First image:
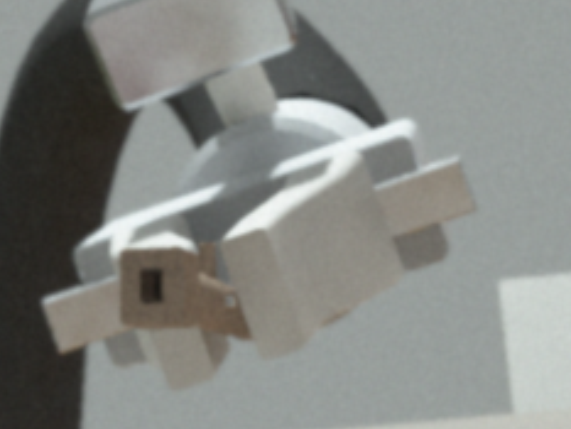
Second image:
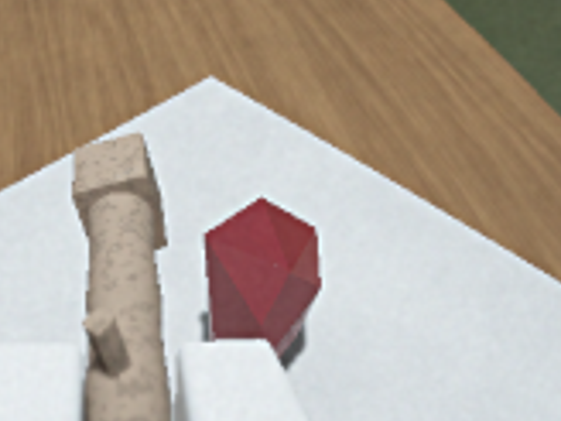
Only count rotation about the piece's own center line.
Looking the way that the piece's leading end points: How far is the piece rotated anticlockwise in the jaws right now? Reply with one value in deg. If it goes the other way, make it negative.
16
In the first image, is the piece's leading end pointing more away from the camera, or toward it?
Toward
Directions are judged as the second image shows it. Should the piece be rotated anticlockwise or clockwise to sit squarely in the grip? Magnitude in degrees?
16° clockwise
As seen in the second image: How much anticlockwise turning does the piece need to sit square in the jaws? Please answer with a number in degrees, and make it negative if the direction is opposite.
-16
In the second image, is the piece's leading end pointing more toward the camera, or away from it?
Away
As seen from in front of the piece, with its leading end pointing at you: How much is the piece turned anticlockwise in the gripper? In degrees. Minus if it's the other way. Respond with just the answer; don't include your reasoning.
-16
